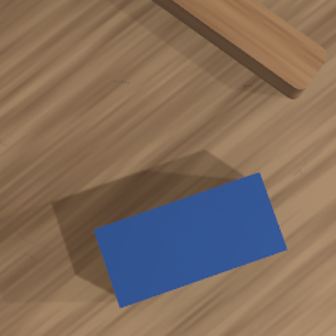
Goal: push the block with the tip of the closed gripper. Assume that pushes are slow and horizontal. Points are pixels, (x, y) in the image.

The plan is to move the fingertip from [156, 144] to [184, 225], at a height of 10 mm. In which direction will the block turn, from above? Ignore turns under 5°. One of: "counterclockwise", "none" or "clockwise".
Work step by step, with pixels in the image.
In the image, it goes mostly down.
The center of mass is at [189, 240].
The push's line passes through the center of mass.
Pushing down, through the center of mass, slides it with almost no turn.
Answer: none
